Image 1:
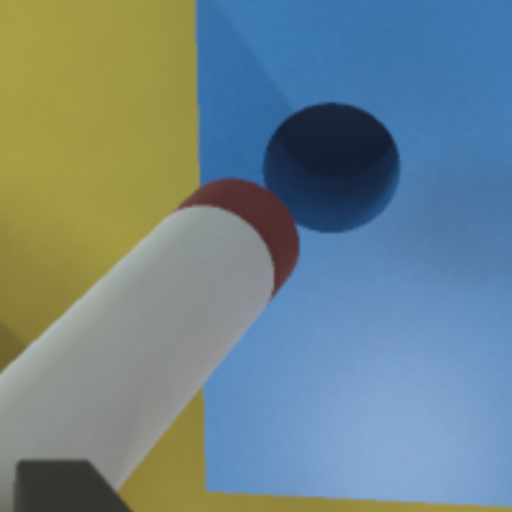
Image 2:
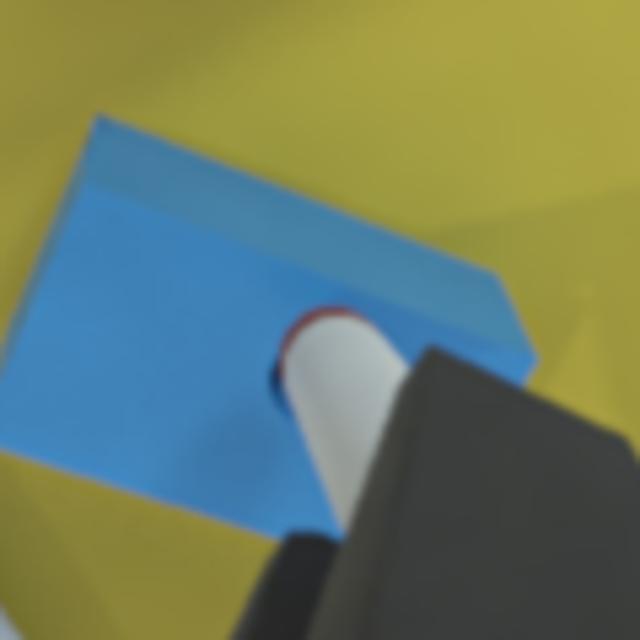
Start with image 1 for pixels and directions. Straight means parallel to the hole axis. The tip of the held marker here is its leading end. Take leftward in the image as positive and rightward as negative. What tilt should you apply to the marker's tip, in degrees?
13°
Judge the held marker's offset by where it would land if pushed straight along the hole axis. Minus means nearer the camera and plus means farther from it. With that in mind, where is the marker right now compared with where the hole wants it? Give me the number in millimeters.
+5 mm
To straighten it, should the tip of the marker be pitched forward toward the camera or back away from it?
The tip should be pitched back away from the camera.
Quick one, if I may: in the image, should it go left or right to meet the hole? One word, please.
right
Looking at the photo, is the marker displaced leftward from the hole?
Yes
